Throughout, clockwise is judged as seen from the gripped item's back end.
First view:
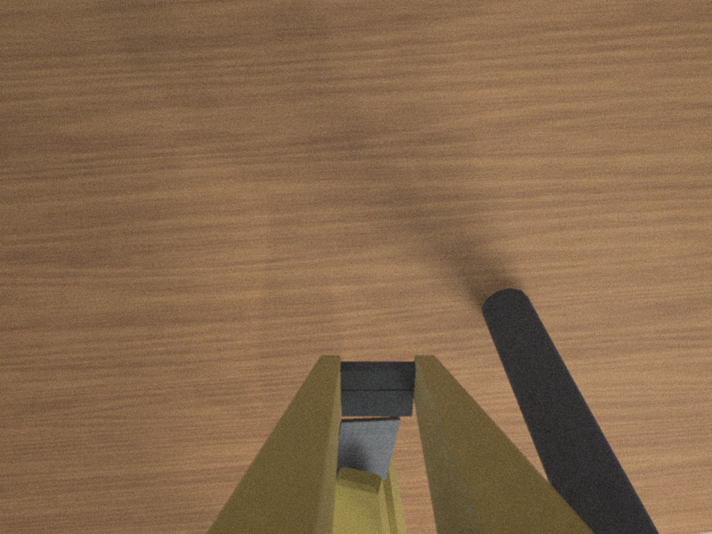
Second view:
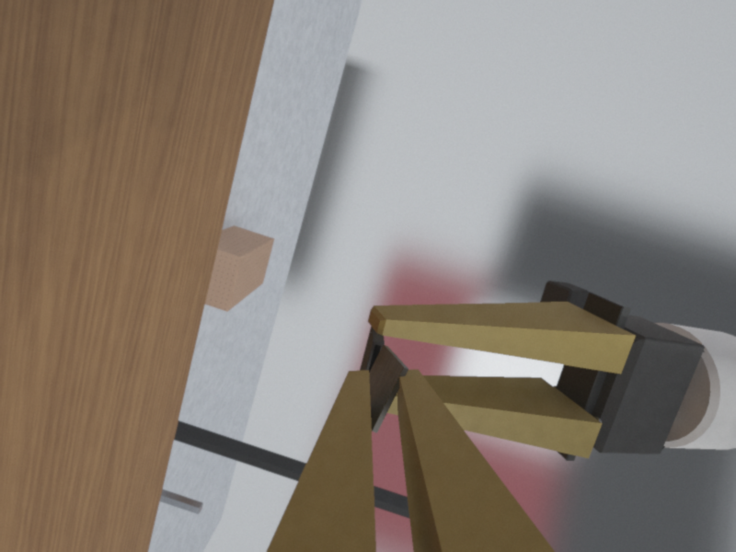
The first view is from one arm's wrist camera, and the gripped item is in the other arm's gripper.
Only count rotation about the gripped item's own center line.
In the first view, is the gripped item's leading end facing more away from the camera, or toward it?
Toward
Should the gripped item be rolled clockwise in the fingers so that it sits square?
No
